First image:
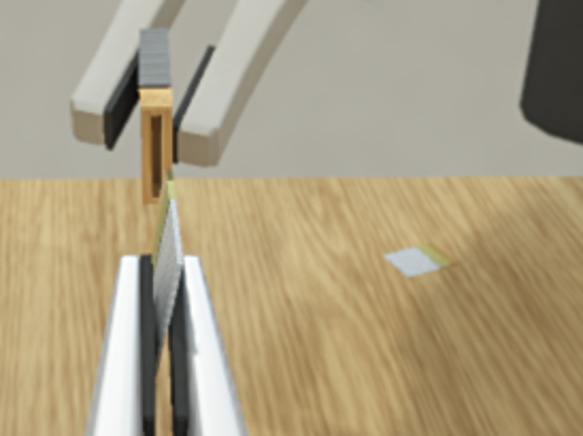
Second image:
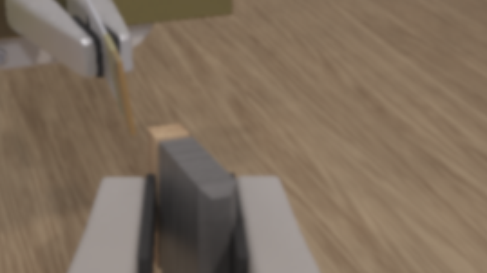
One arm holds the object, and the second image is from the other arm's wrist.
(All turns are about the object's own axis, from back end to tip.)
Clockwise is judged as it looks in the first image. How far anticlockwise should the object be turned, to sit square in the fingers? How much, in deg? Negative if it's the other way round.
10
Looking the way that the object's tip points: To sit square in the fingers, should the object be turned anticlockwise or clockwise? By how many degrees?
Anticlockwise, 10 degrees
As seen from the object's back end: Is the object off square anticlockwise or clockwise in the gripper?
Clockwise
